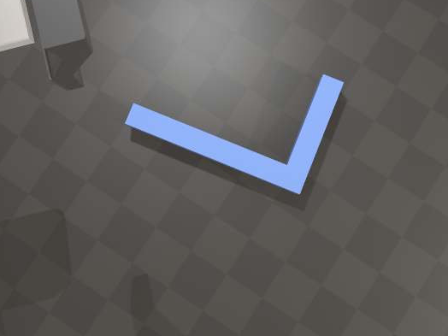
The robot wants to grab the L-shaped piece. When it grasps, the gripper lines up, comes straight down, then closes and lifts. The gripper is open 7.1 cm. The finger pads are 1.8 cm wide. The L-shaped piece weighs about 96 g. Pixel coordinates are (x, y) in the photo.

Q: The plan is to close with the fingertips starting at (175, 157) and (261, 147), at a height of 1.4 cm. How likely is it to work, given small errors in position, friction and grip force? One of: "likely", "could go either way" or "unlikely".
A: could go either way
